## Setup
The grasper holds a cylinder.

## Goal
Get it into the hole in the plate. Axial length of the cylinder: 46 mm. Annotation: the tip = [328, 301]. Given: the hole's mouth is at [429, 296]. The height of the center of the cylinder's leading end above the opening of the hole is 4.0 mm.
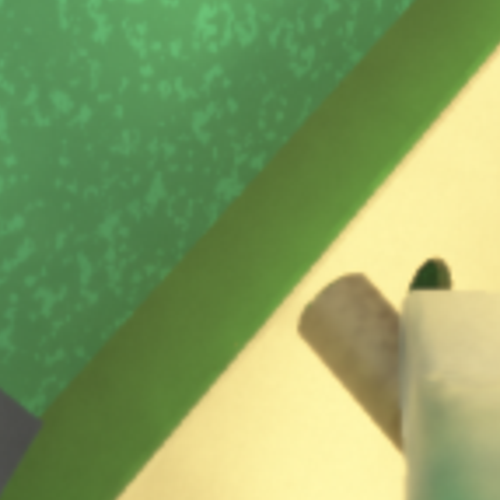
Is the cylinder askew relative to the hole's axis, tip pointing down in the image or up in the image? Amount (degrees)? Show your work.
Tip at [328, 301]
10 mm back along its center line: [404, 387]
If it were straight, that would be at [425, 327]
The difference has a component of 64.5 px down in the image
At about 12.4 px/mm, that's 64.5 / 12.4 = 5.2 mm
Its tail end leans asin(5.2 / 10) = 31° that way, so its tip points up in the image
Answer: up, 31°

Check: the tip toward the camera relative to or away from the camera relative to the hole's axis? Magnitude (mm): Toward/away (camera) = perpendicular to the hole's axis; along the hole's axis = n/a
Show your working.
Tip at [328, 301], hole at [429, 296]
Gap along the axis ≈ 4.0 mm
Pushed straight in, it lands at [292, 291]
Its miss has a component of 132.5 px toward the camera
Scale that way ≈ 6.37 px/mm
Offset = 132.5 / 6.37 = 20.8 mm
Answer: toward, 20.8 mm

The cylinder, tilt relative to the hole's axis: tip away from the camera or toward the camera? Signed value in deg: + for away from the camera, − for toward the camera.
-13
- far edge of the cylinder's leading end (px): [347, 301]
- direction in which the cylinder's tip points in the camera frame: [-0.61, -0.74, 0.27]
